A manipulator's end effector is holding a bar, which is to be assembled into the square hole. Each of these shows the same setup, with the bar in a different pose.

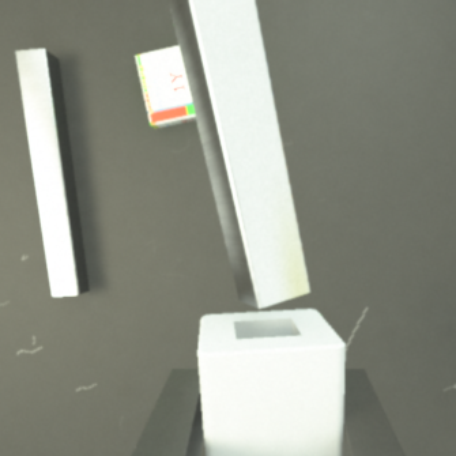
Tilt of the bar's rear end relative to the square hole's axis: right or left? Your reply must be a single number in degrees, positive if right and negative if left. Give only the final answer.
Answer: -10

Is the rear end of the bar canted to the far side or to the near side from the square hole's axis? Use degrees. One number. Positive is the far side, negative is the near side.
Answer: -1

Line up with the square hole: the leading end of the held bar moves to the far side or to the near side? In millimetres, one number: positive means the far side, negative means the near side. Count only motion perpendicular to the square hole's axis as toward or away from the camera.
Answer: -1

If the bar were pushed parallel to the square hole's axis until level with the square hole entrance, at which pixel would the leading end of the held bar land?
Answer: [274, 326]

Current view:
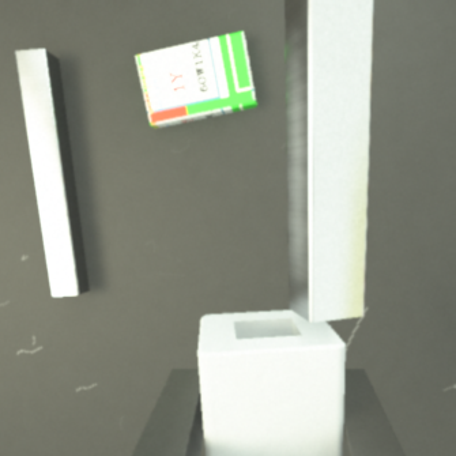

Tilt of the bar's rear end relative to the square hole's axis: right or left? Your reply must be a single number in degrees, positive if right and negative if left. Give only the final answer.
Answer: 0

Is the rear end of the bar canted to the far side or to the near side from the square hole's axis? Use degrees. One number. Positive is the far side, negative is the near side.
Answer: 0

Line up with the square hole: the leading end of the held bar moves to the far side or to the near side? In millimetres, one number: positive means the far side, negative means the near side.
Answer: 1

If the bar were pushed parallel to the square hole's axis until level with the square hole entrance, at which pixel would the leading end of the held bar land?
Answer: [325, 328]

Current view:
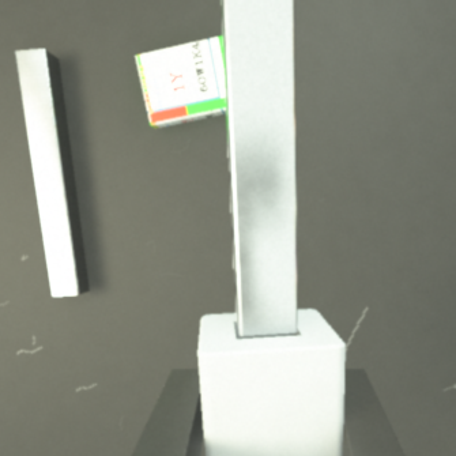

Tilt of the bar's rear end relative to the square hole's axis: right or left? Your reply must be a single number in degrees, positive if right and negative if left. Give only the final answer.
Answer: 0

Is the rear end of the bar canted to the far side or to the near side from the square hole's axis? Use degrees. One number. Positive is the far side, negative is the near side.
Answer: 0

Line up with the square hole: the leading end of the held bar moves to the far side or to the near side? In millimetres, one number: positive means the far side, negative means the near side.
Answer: 0

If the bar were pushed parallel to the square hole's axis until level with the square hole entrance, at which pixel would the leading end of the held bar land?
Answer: [265, 328]

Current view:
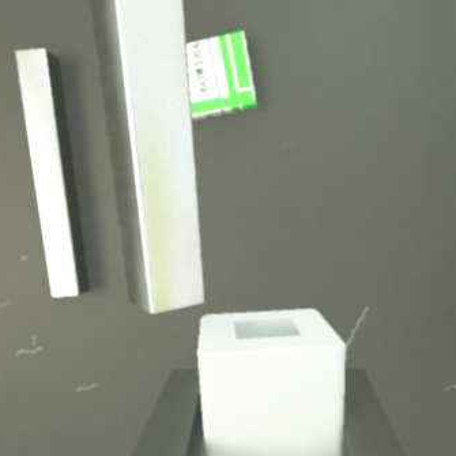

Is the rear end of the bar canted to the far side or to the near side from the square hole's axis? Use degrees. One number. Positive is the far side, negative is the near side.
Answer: -2

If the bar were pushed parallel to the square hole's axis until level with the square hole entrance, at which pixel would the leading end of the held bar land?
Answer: [169, 332]

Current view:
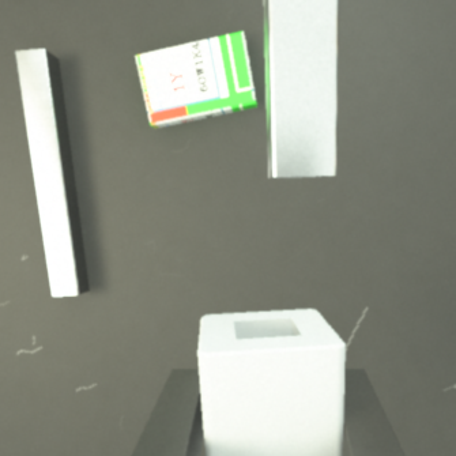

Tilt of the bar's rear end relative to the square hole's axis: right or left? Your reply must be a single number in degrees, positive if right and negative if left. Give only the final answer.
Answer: 0

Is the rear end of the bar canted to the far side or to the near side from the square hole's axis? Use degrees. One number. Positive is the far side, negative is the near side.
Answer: 0

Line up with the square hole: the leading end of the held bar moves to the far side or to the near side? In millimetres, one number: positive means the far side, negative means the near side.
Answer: -1

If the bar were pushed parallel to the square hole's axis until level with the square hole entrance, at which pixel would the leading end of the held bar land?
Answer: [301, 325]

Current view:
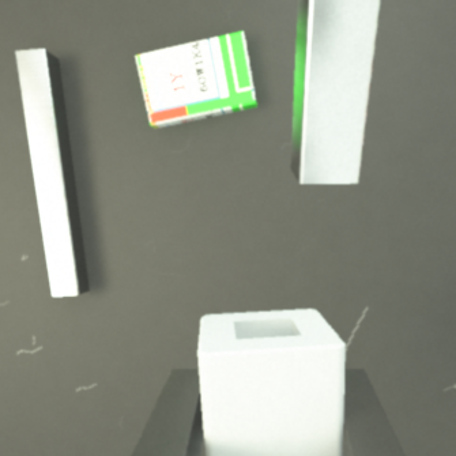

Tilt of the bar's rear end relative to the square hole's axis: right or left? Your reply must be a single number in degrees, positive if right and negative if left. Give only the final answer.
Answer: 3

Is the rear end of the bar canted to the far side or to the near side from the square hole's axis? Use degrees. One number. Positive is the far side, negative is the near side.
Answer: -16

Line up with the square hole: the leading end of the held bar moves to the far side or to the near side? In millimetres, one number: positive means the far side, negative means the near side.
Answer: -5

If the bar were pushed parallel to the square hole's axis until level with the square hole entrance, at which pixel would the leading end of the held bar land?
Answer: [322, 319]

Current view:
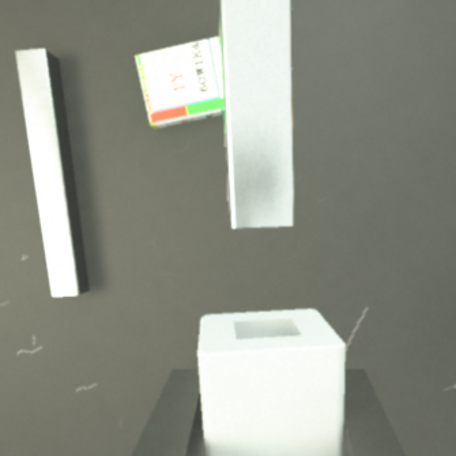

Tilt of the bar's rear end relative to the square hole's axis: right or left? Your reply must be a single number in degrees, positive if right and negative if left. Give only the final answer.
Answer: 0

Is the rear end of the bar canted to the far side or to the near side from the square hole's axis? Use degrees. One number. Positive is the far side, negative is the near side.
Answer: 0

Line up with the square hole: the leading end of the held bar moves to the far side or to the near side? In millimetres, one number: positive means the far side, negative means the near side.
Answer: 0

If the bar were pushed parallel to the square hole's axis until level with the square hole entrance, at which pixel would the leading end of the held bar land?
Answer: [263, 327]

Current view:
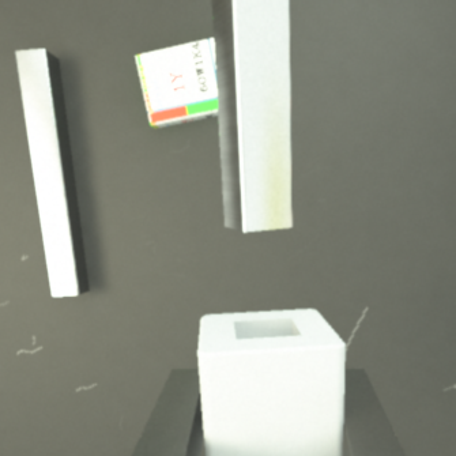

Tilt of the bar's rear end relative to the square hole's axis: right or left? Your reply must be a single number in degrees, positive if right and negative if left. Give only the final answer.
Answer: 0

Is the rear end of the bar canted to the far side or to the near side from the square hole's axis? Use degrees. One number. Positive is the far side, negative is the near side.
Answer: -3

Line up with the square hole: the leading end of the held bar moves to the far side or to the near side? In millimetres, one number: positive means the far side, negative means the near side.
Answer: -11

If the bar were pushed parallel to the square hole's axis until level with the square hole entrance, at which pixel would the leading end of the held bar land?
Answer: [260, 312]
